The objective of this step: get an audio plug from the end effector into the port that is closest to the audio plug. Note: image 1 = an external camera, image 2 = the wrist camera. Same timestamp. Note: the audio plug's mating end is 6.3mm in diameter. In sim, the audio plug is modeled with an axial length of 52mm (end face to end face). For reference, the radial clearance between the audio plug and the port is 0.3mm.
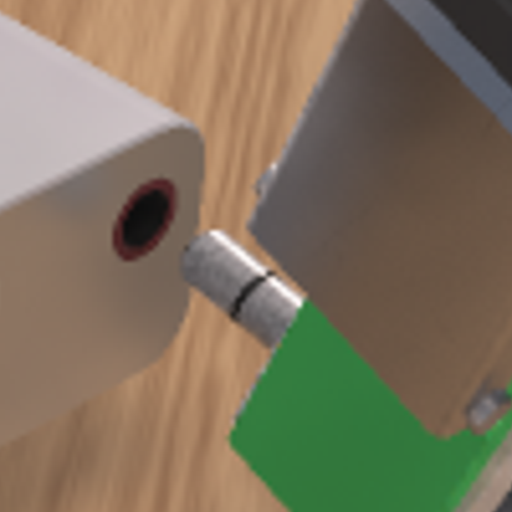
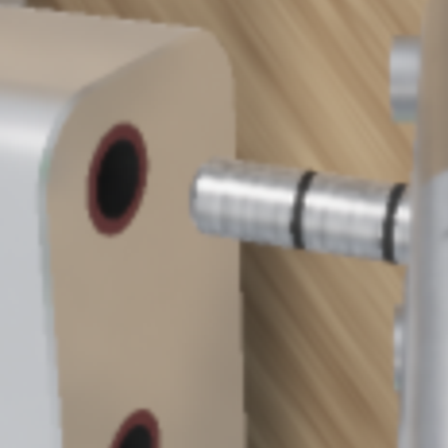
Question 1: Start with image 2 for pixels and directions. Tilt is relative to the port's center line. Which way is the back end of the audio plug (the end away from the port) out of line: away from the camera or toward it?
Away from the camera
